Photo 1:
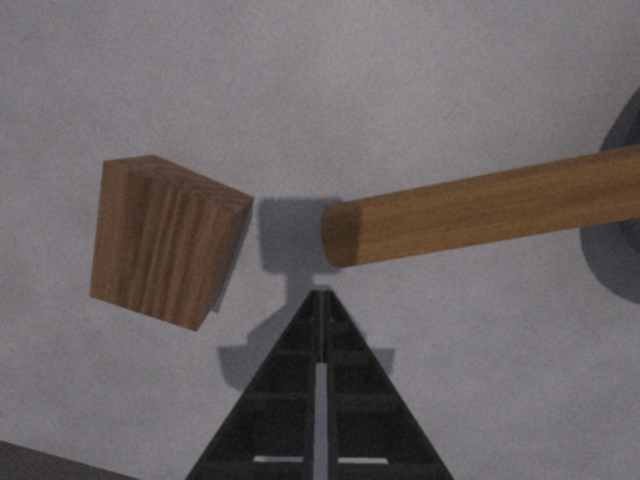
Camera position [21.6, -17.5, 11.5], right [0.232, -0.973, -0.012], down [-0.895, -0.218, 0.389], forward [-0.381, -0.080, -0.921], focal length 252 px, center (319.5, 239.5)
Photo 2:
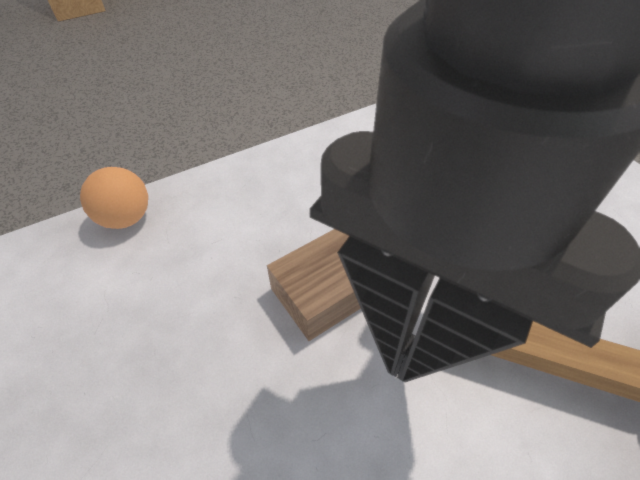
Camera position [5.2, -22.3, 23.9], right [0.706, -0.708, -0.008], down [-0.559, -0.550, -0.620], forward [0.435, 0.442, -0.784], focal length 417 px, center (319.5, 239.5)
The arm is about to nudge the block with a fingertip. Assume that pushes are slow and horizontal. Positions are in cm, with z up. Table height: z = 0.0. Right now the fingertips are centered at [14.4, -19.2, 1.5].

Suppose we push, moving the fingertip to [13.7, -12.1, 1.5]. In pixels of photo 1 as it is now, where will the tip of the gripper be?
[172, 281]

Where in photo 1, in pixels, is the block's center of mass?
[175, 244]

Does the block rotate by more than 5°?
Yes

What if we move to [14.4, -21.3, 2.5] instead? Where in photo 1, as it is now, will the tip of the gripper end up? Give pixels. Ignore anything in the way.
[367, 323]

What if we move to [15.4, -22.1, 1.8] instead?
[389, 299]
